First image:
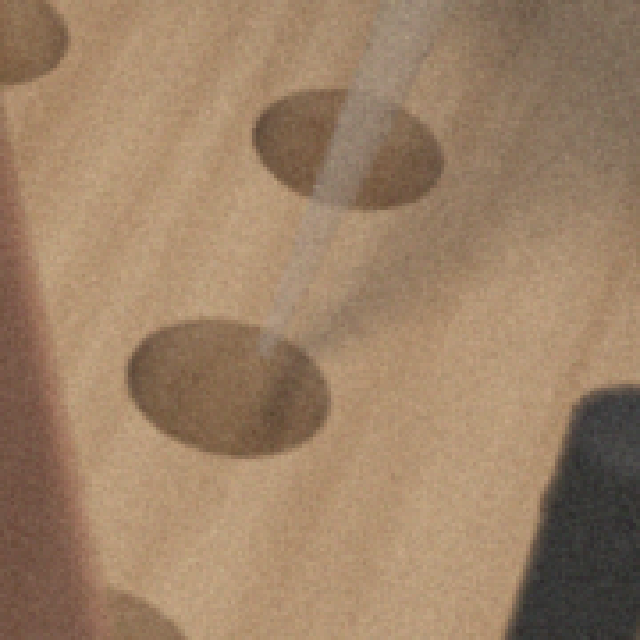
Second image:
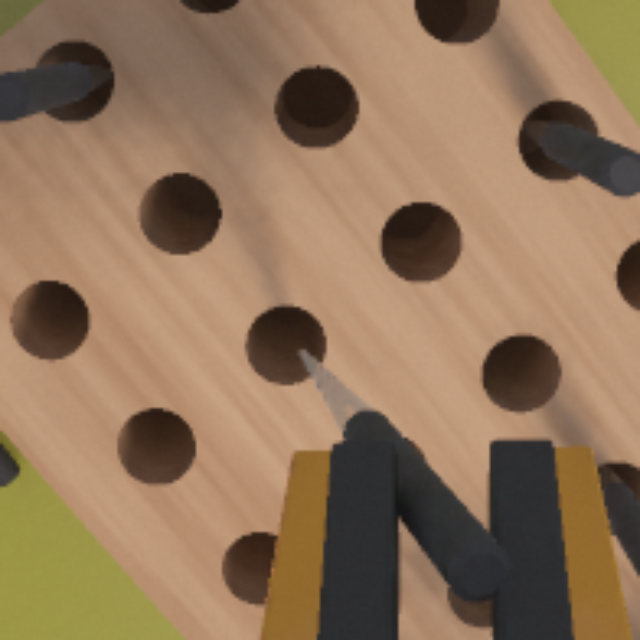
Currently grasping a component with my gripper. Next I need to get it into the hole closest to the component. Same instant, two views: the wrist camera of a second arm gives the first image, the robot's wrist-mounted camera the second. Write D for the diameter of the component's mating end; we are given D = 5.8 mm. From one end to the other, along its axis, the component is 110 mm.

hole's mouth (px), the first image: (228, 387)
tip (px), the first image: (265, 350)
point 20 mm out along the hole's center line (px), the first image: (280, 155)
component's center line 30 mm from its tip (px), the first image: (403, 33)
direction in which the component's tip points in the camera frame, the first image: [-0.17, 0.64, 0.75]
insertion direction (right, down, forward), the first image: [-0.08, 0.74, 0.66]
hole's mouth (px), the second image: (286, 345)
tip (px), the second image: (302, 352)
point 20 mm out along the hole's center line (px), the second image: (283, 371)
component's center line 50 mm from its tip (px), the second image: (360, 424)
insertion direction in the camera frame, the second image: [-0.11, -0.35, 0.93]
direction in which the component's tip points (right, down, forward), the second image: [-0.27, -0.33, 0.90]
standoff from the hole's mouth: 5.6 mm
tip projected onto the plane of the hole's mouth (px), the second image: (302, 345)
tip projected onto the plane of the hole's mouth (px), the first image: (251, 413)

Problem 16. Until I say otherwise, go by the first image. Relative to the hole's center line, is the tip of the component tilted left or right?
left

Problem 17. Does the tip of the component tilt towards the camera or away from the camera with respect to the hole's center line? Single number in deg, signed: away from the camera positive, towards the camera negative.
6

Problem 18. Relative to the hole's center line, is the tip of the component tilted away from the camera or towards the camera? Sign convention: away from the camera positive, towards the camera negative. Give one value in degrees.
6

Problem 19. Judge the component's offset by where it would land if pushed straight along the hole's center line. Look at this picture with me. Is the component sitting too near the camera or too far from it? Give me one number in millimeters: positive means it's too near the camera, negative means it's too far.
+2.0 mm

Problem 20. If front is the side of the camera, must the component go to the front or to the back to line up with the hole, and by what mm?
To the back, 2.0 mm.

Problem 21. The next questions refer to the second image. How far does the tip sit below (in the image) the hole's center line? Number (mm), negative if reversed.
0.1
